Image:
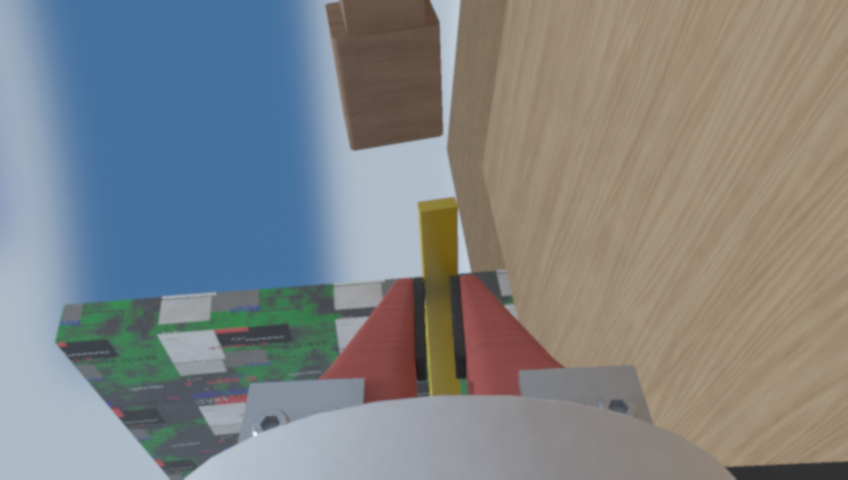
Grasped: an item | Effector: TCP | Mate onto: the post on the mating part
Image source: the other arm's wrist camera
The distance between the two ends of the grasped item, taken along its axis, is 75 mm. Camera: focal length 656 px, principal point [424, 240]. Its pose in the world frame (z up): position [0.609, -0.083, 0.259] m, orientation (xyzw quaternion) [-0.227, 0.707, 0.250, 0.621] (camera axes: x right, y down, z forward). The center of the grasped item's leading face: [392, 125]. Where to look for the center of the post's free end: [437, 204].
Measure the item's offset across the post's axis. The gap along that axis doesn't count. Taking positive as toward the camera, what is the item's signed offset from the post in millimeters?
+3.1 mm
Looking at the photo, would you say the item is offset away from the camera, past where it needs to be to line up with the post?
No
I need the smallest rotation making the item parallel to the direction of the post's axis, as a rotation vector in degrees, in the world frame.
[1, 0, 3]
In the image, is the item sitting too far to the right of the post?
No
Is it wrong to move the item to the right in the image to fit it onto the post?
No
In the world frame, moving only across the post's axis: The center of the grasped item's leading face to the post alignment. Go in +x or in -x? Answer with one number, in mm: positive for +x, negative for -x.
+2.6
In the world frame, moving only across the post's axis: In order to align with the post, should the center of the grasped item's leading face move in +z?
No
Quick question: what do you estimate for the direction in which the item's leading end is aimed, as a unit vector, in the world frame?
[0.12, 0.99, -0.07]
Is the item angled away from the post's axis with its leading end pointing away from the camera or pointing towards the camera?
Away
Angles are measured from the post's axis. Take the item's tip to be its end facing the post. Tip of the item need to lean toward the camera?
Yes
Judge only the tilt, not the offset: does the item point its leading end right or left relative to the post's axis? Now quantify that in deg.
0°
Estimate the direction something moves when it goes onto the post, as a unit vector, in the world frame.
[0.06, 1.00, -0.06]
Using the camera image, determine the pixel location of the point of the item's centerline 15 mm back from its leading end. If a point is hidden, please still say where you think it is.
[382, 32]
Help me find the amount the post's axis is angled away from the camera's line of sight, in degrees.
50°
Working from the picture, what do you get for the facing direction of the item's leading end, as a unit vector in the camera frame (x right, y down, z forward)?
[0.05, 0.69, 0.73]
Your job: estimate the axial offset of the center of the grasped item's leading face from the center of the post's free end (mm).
18.4 mm
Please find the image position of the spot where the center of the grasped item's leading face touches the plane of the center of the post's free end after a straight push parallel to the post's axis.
[400, 218]
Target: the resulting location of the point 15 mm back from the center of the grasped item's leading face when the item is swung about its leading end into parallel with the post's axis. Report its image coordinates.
[383, 28]
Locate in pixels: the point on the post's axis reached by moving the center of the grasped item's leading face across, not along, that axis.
[433, 111]
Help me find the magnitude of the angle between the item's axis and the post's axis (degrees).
3°
